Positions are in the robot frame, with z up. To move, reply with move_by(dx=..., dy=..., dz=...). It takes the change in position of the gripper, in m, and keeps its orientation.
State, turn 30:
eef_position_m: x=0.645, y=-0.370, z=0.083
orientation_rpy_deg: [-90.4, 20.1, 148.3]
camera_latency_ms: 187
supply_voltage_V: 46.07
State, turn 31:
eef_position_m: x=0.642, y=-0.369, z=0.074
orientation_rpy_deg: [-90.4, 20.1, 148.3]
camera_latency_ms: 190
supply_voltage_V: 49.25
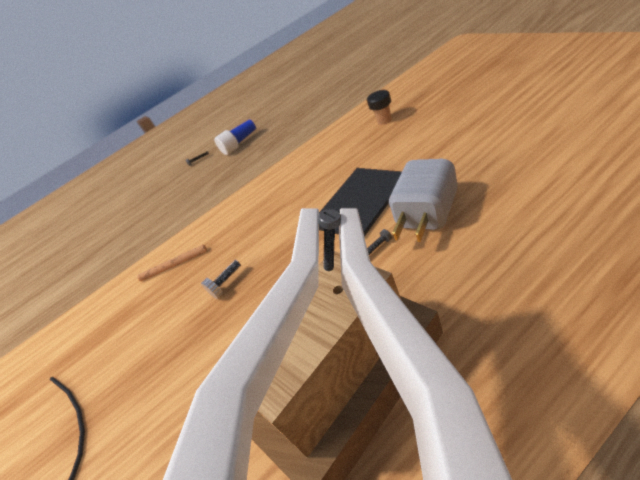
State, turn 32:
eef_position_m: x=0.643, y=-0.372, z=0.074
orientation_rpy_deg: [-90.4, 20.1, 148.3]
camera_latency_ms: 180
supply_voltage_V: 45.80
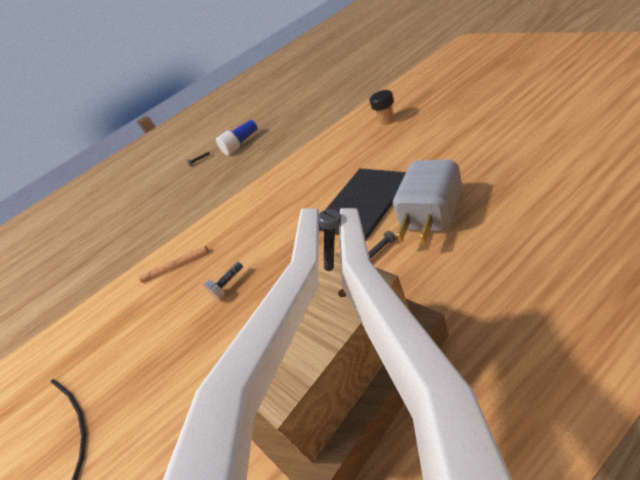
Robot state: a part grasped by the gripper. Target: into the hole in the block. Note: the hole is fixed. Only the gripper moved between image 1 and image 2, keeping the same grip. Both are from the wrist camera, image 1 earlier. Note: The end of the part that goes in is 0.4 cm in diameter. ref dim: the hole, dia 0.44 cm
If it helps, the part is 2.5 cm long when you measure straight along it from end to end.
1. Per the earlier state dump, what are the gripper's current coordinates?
x=0.643, y=-0.372, z=0.074
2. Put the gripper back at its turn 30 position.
move_by(dx=0.002, dy=0.002, dz=0.009)
